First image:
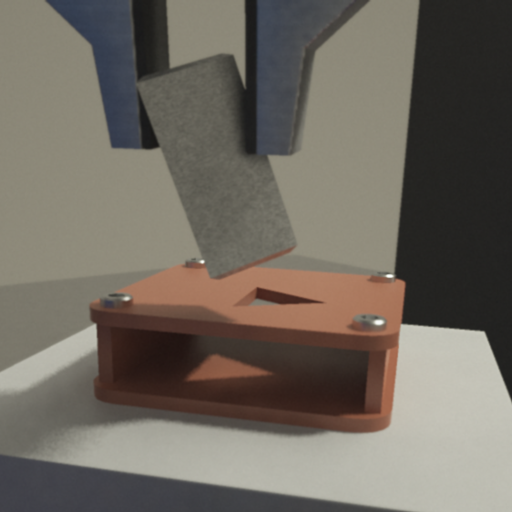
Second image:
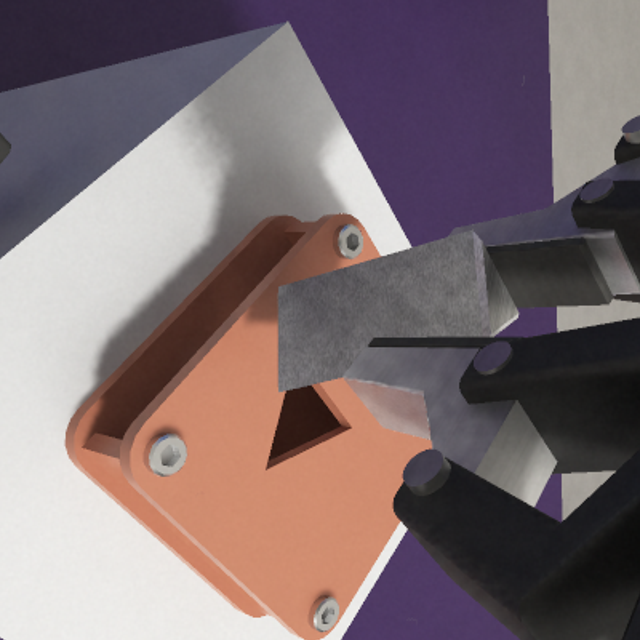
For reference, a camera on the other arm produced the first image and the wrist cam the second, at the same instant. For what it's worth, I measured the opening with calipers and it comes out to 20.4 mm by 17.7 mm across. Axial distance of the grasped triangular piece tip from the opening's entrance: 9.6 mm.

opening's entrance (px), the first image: x=272, y=298
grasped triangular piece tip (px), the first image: x=249, y=265
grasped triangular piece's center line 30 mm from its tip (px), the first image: x=188, y=96
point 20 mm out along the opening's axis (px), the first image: x=275, y=200
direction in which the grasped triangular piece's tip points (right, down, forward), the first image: [0.33, 0.91, 0.24]
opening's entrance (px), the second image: x=306, y=416
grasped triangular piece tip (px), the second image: x=293, y=348
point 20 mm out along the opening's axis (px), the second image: x=392, y=432
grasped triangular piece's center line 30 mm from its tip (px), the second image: x=470, y=302
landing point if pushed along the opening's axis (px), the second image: x=253, y=343
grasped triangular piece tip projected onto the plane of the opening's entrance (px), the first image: x=248, y=317

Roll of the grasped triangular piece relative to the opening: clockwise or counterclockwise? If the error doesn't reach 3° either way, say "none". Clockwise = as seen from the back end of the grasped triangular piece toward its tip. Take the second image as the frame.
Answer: none

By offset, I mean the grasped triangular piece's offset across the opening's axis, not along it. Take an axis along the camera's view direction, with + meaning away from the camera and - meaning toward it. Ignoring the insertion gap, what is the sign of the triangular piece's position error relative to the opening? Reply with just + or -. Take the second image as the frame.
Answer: -

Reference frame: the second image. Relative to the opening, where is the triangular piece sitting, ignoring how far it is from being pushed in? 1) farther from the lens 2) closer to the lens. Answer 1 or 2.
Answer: 2

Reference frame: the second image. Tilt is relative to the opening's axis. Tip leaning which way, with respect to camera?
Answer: Toward the camera.

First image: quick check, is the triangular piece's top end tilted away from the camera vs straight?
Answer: yes
